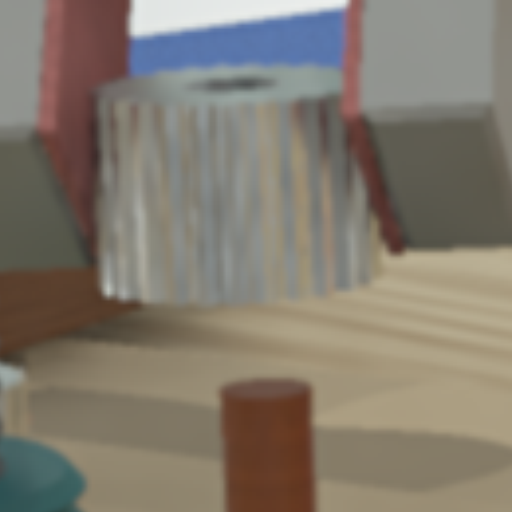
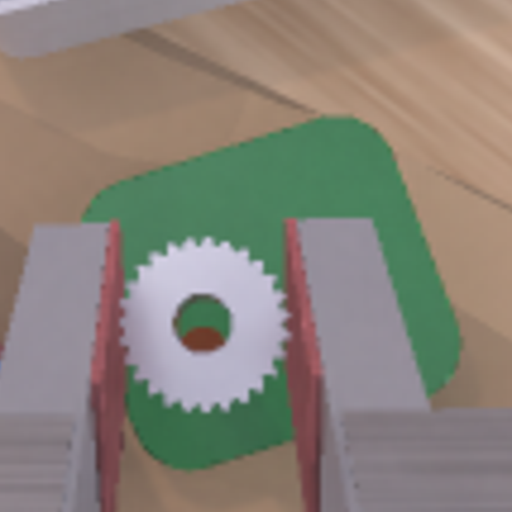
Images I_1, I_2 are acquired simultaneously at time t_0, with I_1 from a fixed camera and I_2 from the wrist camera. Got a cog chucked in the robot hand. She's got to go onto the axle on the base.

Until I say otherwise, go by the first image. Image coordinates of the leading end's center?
[241, 279]
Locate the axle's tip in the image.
[265, 387]
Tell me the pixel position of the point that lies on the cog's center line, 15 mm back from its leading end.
[232, 98]
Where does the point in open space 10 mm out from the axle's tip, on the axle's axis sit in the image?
[260, 270]
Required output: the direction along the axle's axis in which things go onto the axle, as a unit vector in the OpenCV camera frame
[0.03, 0.96, 0.26]
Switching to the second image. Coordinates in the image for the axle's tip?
[202, 351]
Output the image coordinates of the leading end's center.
[206, 327]
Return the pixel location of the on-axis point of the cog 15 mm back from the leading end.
[202, 323]
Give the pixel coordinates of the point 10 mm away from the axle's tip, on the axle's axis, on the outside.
[200, 349]
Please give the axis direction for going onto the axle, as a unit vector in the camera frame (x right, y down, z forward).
[0.07, 0.26, 0.96]
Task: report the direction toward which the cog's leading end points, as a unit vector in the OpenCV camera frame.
[0.07, 0.26, 0.96]
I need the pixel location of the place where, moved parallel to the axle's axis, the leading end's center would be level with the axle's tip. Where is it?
[208, 330]
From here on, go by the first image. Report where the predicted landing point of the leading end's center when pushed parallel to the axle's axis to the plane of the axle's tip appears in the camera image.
[247, 396]
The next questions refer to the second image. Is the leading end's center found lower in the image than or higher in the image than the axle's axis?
Higher
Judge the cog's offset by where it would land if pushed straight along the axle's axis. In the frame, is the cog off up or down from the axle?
up
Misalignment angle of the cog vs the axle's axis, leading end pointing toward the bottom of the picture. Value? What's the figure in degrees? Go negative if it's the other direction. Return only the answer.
0
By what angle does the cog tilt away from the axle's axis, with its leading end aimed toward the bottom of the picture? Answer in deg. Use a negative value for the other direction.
0
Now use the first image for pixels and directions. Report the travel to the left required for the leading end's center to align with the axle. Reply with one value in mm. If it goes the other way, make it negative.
-1.6
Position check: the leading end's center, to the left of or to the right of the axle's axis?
Left
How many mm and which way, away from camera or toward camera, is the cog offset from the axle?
3.0 mm toward the camera.
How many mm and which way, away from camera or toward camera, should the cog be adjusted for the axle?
3.0 mm away from the camera.
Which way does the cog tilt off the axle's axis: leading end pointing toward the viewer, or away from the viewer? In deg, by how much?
0°
